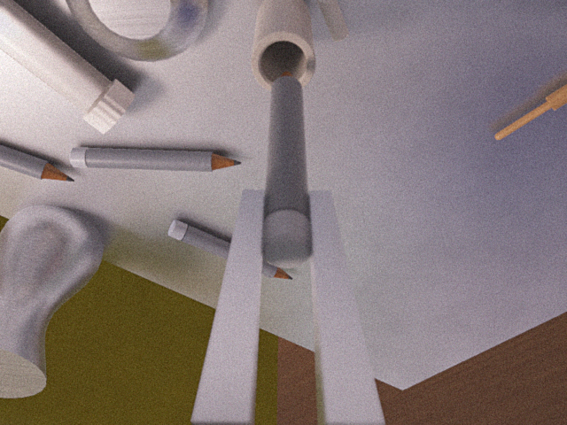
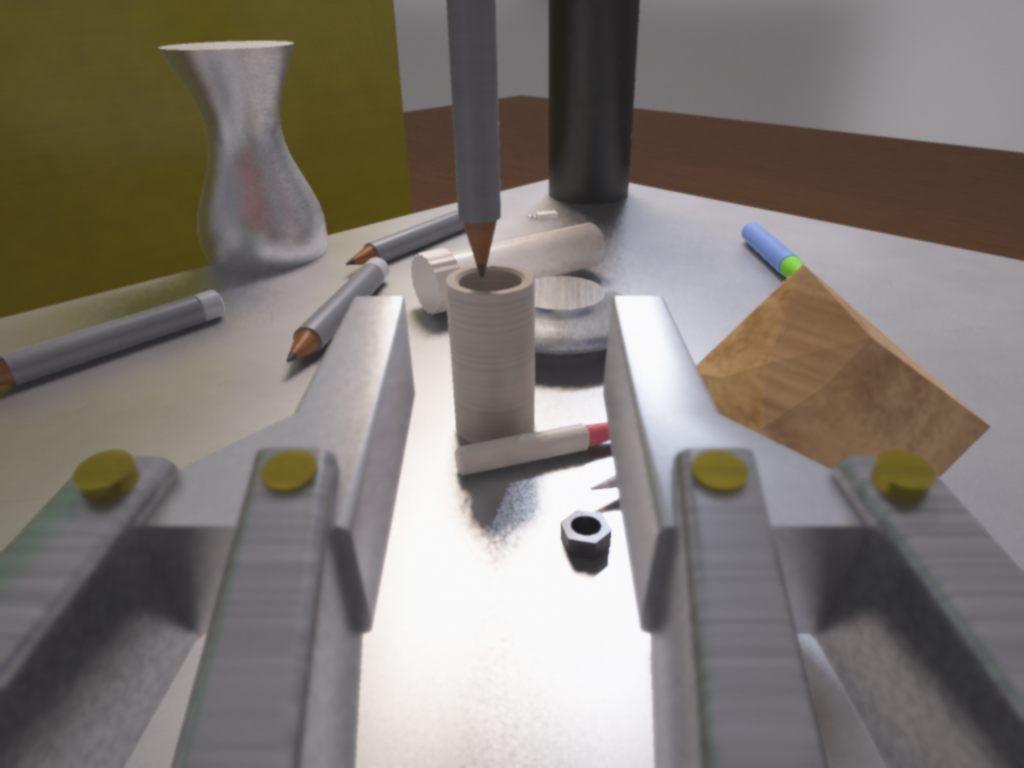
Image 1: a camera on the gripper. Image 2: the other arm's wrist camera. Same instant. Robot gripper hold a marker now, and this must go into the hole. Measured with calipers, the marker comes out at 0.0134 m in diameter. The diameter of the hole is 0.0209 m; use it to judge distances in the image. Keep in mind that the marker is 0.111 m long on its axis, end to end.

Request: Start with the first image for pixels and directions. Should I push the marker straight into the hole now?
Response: Yes. It's lined up and straight, so push it straight in.
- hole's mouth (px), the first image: (283, 64)
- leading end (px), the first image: (286, 70)
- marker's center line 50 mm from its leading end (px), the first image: (286, 130)
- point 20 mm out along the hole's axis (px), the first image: (283, 85)
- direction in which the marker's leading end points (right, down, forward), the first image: [0.01, -0.67, 0.74]
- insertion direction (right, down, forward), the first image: [0.00, -0.67, 0.74]
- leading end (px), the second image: (482, 276)
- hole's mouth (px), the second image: (490, 278)
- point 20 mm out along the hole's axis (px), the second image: (488, 217)
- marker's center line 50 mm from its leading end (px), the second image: (475, 112)
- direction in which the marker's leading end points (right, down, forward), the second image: [0.01, 0.87, 0.49]
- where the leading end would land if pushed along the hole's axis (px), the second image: (482, 279)
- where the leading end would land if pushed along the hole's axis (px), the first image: (286, 69)
